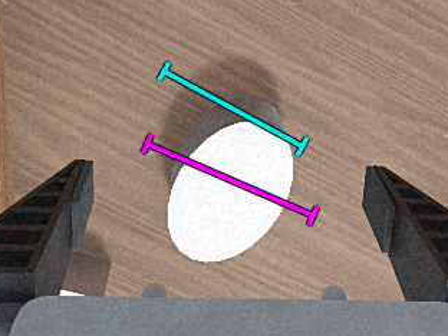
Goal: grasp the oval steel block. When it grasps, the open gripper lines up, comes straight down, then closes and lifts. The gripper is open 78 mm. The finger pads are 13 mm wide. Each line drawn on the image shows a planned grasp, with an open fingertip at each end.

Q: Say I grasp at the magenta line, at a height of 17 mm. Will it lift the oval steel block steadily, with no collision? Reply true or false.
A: true
